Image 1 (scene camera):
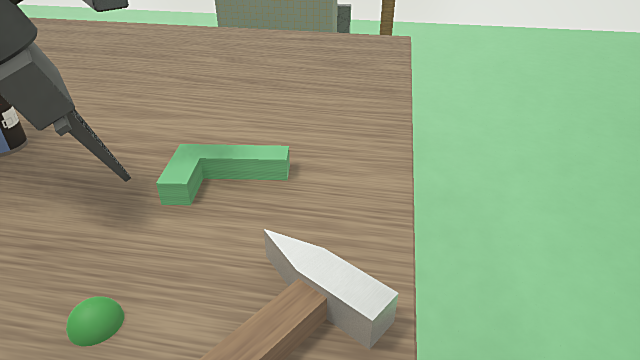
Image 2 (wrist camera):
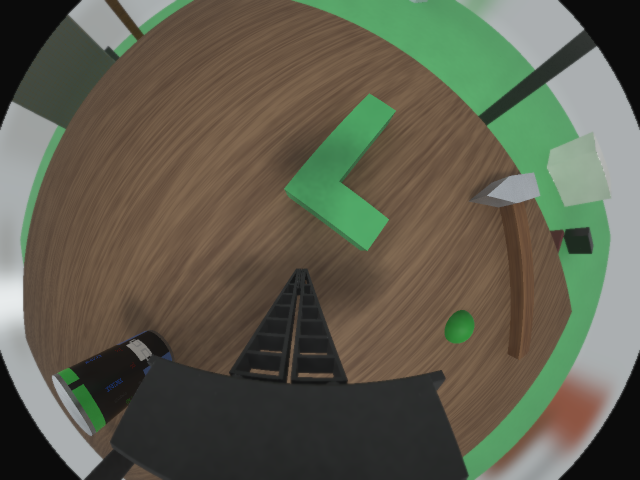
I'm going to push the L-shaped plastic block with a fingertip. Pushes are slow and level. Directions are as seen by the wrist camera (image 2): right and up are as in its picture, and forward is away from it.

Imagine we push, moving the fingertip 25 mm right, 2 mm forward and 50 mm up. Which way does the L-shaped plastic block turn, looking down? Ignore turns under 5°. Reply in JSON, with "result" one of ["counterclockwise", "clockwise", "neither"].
{"result": "neither"}
